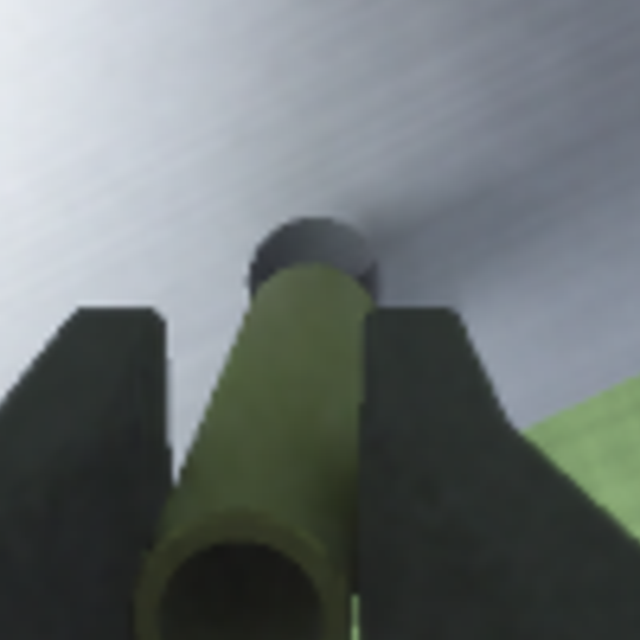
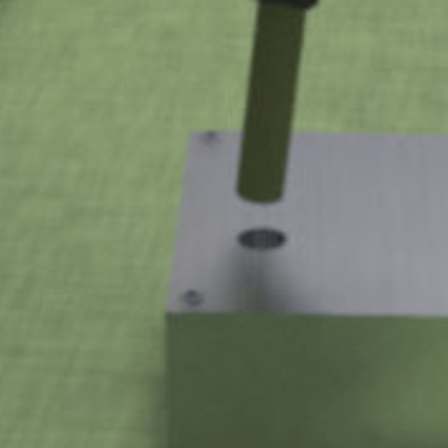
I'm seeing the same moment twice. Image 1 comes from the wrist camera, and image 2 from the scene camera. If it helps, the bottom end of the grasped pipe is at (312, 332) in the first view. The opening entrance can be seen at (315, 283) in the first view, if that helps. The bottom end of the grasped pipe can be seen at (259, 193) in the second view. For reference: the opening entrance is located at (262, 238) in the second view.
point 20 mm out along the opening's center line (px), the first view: (308, 355)
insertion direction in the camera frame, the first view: [0.00, -0.37, 0.93]
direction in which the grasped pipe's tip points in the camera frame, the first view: [0.02, -0.27, 0.96]
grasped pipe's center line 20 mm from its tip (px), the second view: (269, 114)
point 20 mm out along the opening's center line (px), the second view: (262, 159)
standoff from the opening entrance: 11.5 mm
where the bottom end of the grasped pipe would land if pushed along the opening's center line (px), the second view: (259, 238)
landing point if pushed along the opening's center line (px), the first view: (316, 292)
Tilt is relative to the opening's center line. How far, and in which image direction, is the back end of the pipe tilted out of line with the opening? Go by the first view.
2° to the left
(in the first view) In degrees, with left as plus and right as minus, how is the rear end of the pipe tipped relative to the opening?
+2°
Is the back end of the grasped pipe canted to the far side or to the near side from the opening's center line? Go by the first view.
near side
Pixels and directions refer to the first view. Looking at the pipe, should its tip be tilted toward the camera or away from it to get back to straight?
toward
